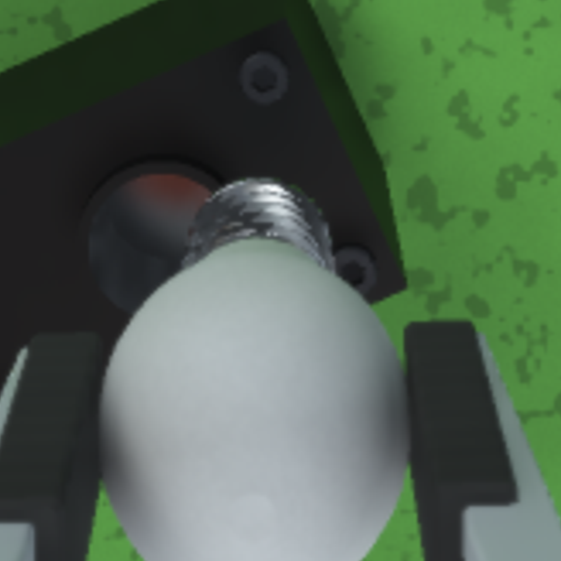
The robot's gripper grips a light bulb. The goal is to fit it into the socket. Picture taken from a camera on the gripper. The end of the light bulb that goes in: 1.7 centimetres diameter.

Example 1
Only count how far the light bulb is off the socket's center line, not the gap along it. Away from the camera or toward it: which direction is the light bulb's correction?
Away from the camera.
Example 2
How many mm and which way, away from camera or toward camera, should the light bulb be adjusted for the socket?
8.4 mm away from the camera.
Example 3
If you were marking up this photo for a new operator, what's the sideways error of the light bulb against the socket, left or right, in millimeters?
Right, 11.6 mm
